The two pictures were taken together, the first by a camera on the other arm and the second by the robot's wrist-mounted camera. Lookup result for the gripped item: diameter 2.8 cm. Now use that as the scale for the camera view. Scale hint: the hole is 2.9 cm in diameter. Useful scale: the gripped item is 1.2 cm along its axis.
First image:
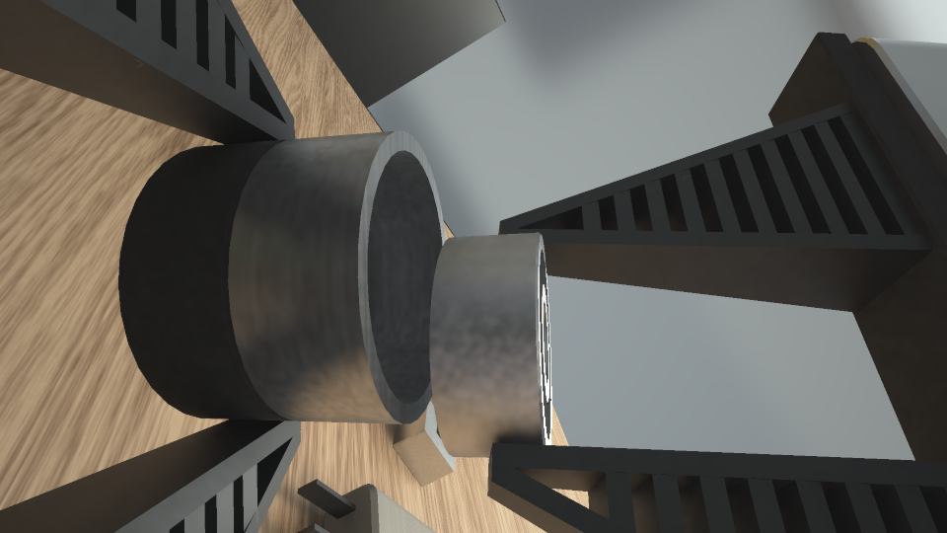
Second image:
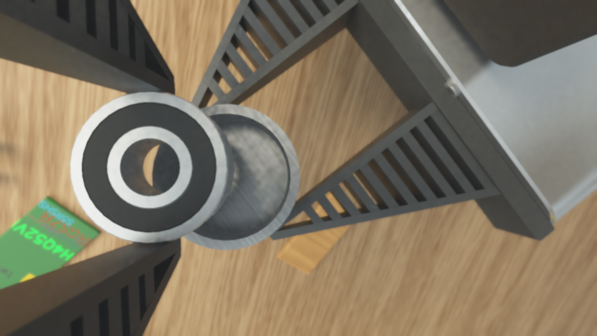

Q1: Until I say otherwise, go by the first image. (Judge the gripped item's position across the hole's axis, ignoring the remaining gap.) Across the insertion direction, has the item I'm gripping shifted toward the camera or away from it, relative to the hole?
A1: It has shifted away from the camera.

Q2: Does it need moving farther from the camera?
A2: No.

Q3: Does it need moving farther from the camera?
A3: No.

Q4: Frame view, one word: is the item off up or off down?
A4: down

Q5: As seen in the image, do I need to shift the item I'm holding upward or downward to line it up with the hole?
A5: upward

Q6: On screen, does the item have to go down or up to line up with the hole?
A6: Up
